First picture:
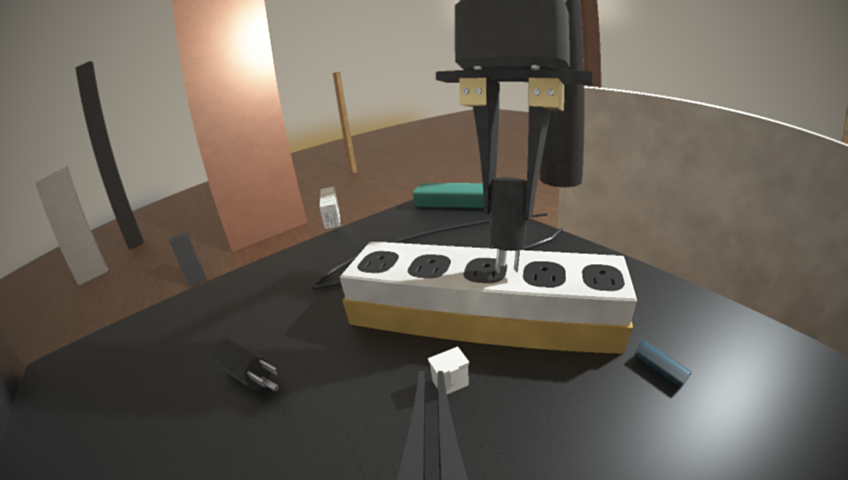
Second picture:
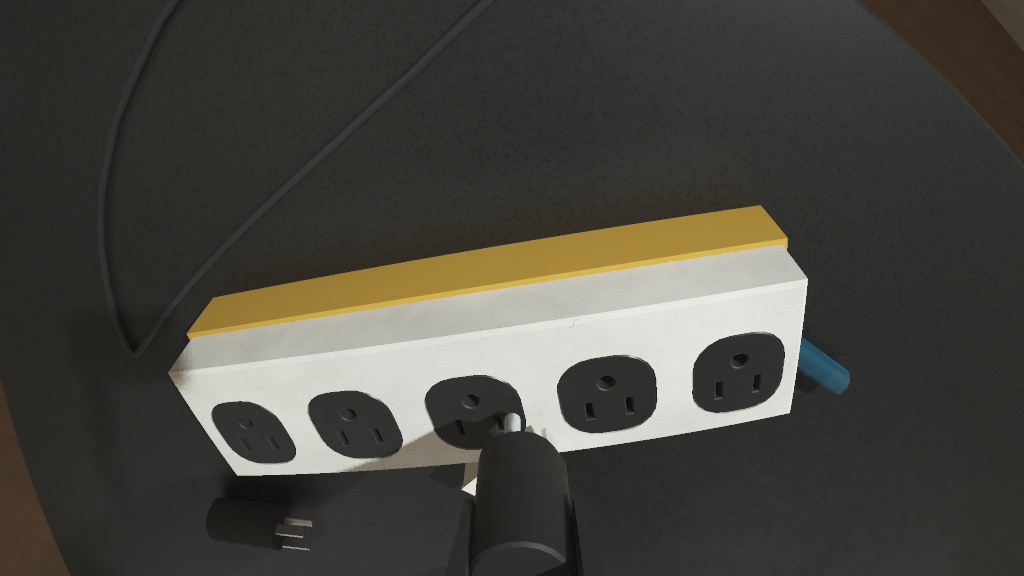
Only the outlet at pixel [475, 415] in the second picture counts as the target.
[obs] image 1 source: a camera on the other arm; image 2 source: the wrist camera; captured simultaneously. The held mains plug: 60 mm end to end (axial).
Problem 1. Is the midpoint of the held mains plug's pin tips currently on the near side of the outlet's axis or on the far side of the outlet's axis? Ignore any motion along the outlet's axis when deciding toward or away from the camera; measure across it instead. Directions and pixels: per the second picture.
Far side
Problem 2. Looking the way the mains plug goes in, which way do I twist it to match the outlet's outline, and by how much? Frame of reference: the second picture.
Clockwise, 20°
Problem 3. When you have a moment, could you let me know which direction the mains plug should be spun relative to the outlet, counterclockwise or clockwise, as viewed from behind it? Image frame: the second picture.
Clockwise
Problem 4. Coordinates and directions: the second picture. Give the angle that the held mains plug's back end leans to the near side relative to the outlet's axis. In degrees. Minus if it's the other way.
11
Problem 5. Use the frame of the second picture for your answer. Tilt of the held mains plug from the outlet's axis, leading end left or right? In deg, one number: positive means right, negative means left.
0
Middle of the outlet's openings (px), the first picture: (485, 269)
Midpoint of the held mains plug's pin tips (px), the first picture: (504, 268)
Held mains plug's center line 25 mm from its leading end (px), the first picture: (507, 233)
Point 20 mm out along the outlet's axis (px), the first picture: (484, 244)
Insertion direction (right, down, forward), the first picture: [0.11, 0.88, 0.47]
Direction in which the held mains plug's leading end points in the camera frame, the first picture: [0.00, 0.95, 0.32]
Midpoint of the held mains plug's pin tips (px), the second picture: (522, 431)
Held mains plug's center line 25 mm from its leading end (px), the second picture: (523, 484)
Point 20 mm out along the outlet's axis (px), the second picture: (471, 463)
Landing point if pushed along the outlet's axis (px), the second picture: (522, 419)
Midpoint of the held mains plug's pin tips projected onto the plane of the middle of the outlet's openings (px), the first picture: (504, 274)
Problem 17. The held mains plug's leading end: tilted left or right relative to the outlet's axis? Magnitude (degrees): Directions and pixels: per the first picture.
4° left
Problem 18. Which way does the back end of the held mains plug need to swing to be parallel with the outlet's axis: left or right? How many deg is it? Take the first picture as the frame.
4° left
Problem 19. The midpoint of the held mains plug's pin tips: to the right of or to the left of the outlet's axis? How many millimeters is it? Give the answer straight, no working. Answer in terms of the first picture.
13.3 mm right
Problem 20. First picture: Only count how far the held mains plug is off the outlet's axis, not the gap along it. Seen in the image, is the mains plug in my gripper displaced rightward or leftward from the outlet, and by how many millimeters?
Rightward, 13.3 mm
